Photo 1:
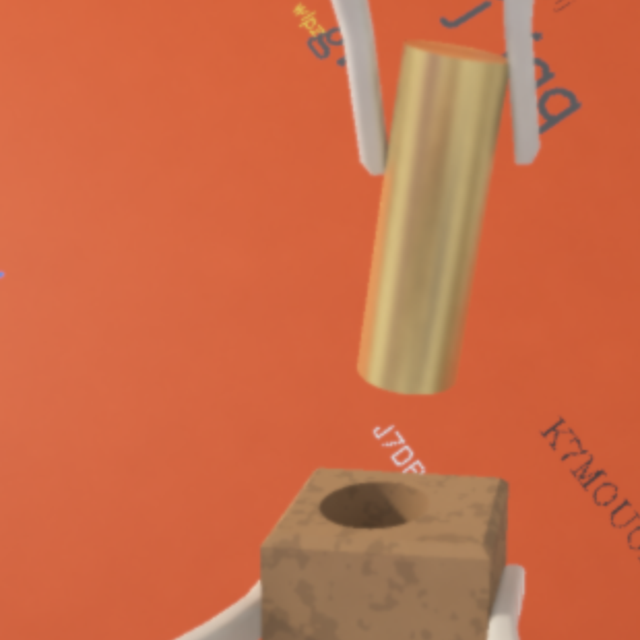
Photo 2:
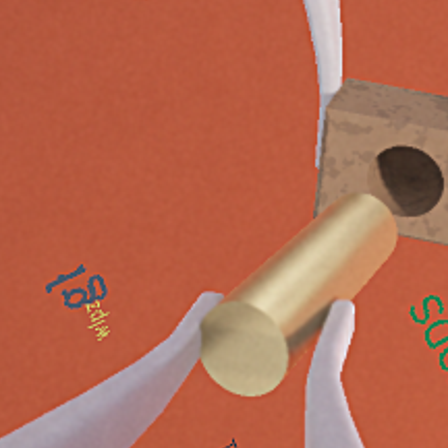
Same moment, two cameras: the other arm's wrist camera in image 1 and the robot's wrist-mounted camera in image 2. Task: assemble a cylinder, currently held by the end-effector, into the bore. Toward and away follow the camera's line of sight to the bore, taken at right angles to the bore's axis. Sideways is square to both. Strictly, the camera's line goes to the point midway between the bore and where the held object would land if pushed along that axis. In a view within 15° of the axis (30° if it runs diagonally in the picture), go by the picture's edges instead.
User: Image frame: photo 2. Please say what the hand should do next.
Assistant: Swing the cylinder's back end 10° right and 3° farther from the camera, pivoting on its leading end. Shift the cylinder 3.8 mm right and 2.1 mm closer to the camera. Then slide it straight in.
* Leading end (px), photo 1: (407, 372)
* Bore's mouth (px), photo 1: (375, 504)
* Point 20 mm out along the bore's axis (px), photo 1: (375, 370)
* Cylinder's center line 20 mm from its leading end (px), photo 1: (428, 237)
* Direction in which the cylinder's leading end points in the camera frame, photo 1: [-0.19, 0.94, 0.28]
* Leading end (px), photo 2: (360, 229)
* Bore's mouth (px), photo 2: (405, 181)
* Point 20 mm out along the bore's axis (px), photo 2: (383, 230)
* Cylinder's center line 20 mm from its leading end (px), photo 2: (315, 275)
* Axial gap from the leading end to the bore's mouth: 19.6 mm
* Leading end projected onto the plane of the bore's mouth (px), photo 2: (383, 182)
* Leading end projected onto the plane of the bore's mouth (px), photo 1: (405, 502)
